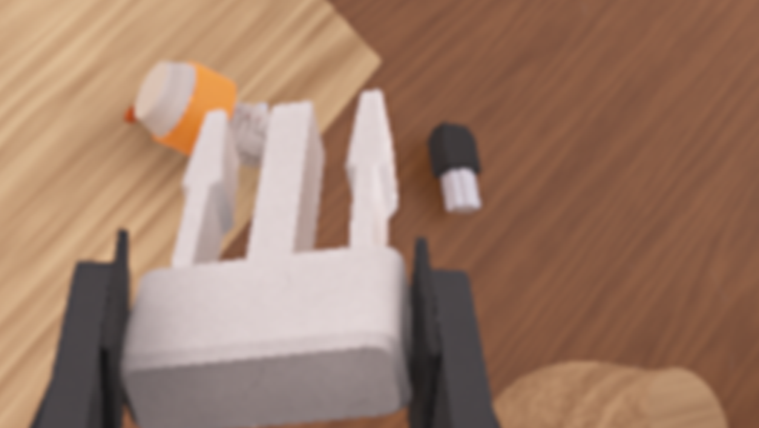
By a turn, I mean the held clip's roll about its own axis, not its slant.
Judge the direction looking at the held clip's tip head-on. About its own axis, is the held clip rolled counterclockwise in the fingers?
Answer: No
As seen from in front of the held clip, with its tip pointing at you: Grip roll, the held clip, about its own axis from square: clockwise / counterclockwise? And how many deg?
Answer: Clockwise, 14°
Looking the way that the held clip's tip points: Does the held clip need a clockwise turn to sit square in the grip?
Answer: Yes
